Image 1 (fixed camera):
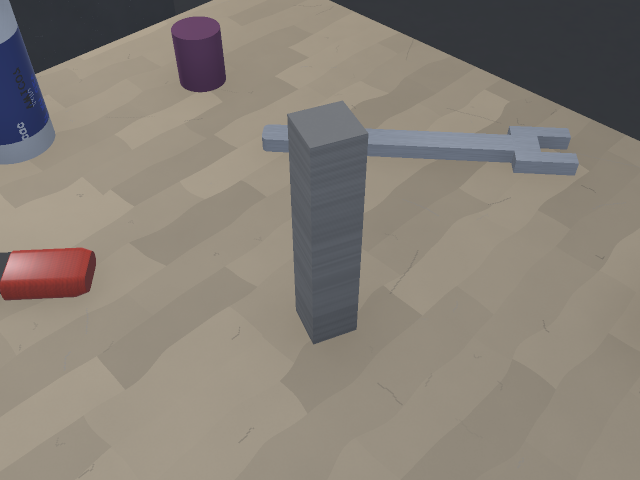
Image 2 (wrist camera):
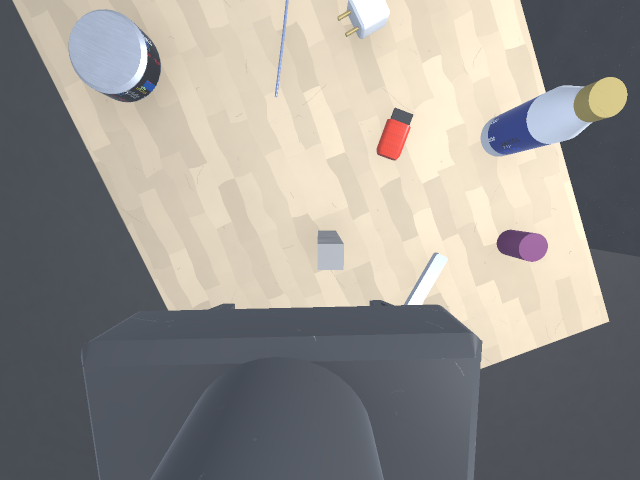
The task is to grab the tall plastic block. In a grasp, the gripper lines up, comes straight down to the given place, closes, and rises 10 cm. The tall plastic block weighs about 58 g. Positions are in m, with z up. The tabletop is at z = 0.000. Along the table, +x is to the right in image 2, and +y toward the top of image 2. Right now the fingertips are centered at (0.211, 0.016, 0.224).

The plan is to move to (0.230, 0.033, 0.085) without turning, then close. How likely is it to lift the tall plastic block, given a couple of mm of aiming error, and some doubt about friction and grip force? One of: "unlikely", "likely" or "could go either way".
could go either way

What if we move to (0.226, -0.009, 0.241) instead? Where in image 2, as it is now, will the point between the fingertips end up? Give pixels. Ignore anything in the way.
(332, 370)

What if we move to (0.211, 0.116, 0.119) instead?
(308, 142)

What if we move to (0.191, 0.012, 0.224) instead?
(263, 312)

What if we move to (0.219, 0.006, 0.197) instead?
(318, 304)
